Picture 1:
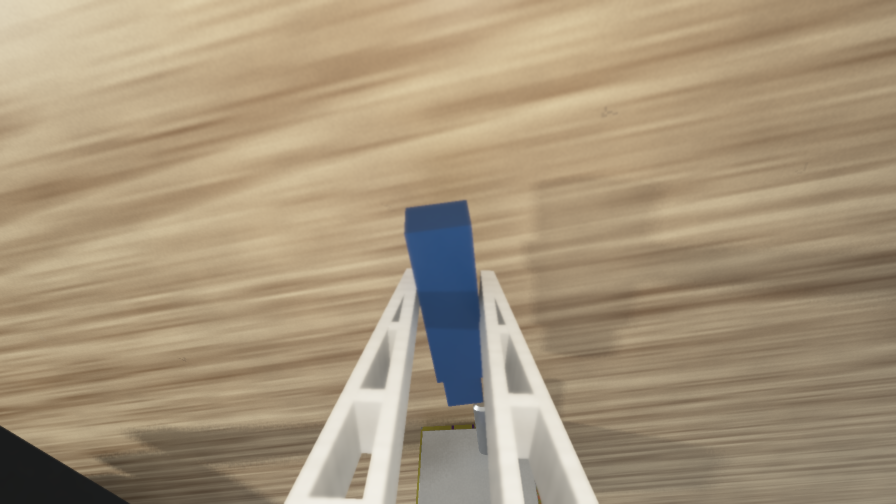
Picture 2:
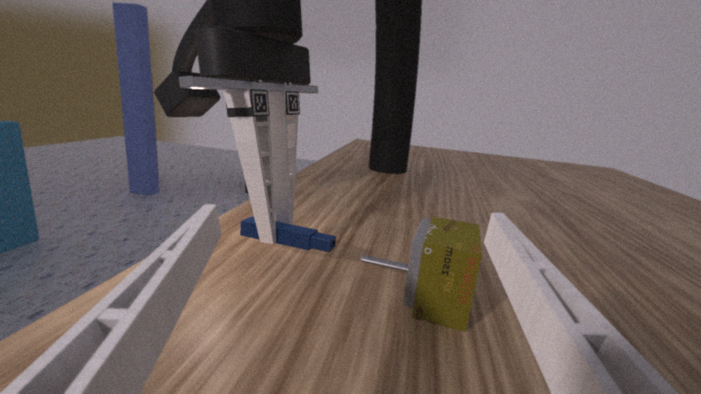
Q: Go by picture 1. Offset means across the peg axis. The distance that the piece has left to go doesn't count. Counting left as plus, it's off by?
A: 6.1 mm
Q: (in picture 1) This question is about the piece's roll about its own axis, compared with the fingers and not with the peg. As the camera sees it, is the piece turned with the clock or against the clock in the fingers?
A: against
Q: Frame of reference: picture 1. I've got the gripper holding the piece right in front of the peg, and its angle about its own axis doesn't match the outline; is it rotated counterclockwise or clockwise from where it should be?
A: It's rotated 4.2° counterclockwise from where it should be.
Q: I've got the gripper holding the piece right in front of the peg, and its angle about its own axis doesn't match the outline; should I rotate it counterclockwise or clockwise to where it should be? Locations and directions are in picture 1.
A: Rotate it 4.2° clockwise.
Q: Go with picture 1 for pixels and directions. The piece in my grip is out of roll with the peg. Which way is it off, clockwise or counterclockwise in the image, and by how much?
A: Counterclockwise, by 4.2°.
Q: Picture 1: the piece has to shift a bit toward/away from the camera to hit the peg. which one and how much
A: away, 8.3 mm
